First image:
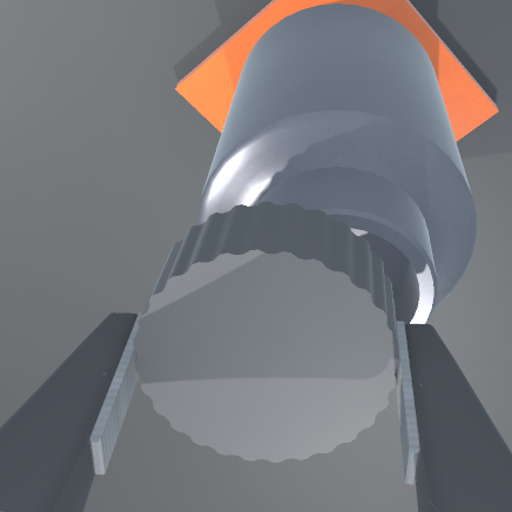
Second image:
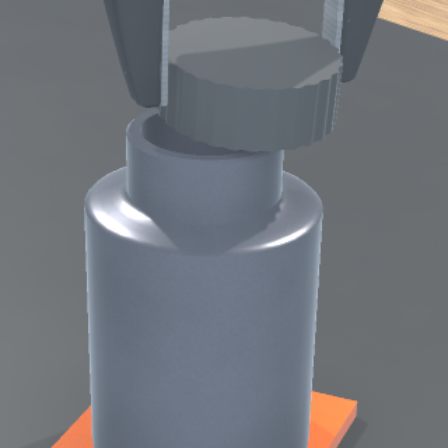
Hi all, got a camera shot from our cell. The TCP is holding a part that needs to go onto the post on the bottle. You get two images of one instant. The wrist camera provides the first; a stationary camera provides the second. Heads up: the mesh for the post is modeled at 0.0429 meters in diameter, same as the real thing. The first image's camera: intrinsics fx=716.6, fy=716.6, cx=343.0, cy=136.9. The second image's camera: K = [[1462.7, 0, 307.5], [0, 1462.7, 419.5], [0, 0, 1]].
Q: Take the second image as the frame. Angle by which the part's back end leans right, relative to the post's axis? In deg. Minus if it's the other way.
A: 3

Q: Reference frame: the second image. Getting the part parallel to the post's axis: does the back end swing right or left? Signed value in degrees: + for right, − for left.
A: -3

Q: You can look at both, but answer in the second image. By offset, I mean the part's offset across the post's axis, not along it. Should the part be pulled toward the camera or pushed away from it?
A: pulled

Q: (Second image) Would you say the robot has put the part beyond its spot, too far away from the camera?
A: Yes

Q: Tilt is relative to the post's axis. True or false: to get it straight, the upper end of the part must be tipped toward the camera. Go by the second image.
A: False

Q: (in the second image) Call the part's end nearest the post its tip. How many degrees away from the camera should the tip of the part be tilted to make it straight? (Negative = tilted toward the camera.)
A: -4°

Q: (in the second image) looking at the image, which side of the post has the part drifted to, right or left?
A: right

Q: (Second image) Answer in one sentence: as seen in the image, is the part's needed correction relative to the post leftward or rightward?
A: Its needed correction is leftward.
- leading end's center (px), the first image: [275, 306]
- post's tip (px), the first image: [336, 295]
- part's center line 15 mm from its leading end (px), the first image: [267, 355]
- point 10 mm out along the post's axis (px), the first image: [336, 329]
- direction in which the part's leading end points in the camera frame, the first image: [0.01, -0.39, 0.92]
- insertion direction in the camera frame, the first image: [0.00, -0.46, 0.89]
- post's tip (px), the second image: [205, 130]
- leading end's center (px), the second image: [246, 111]
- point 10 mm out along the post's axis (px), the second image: [205, 94]
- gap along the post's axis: 4 mm
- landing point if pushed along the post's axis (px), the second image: [246, 124]
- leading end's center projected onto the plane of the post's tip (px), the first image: [277, 295]

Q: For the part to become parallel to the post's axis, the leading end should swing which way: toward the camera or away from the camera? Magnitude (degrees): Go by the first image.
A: toward, 4°

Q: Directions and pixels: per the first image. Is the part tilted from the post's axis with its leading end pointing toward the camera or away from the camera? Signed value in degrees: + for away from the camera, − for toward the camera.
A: 4

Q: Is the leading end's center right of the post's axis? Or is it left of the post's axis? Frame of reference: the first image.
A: left

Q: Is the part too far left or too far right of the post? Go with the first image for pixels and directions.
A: left
